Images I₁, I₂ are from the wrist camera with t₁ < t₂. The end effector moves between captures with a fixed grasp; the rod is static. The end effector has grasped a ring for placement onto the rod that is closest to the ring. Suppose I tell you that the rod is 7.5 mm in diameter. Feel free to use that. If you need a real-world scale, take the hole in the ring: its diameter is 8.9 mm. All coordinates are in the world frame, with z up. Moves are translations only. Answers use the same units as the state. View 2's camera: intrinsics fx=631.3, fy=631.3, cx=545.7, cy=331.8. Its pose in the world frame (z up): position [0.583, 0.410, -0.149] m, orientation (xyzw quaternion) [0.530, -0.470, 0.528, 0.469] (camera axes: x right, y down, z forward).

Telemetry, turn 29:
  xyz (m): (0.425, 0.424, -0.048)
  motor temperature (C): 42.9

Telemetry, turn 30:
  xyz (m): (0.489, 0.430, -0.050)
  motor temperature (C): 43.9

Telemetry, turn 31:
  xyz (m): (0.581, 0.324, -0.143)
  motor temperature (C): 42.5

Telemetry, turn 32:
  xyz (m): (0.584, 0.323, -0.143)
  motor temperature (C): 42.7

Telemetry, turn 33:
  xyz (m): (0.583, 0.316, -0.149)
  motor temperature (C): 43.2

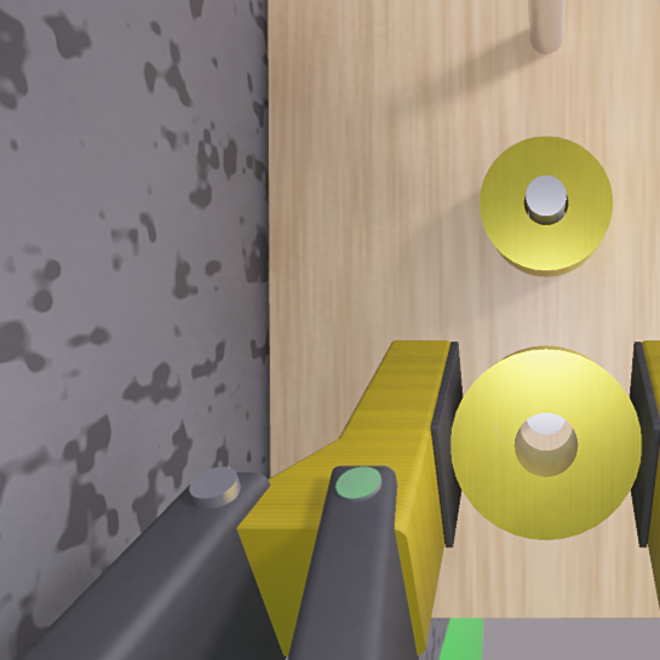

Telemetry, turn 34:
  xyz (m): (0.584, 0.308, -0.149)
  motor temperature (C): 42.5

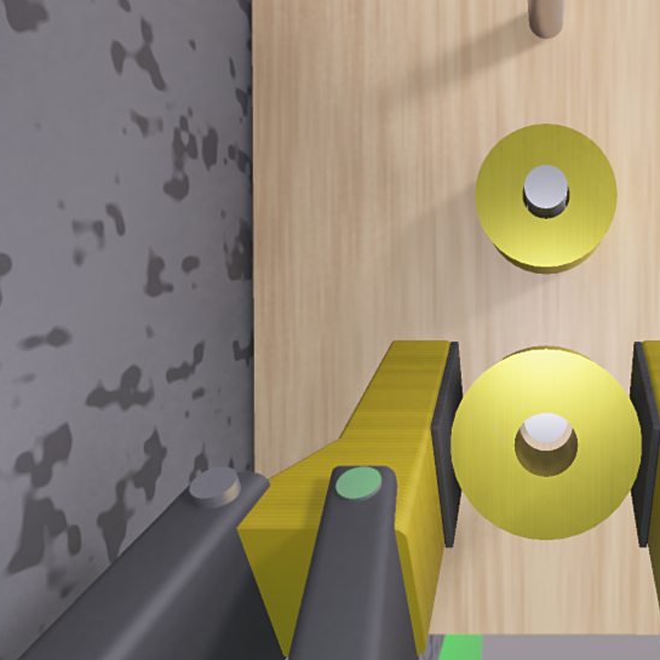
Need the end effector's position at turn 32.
(0.584, 0.323, -0.143)
